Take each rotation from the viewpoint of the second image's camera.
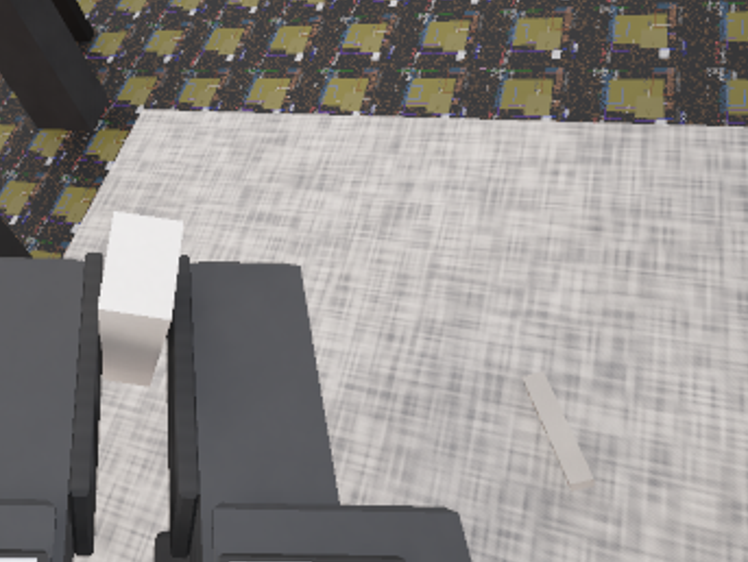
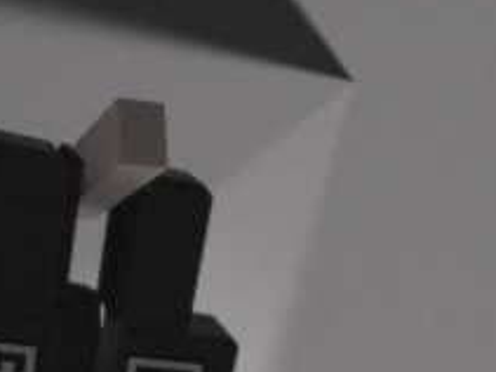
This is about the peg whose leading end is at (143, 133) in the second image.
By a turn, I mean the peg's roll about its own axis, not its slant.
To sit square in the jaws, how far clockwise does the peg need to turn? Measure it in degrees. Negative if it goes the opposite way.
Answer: 7.3
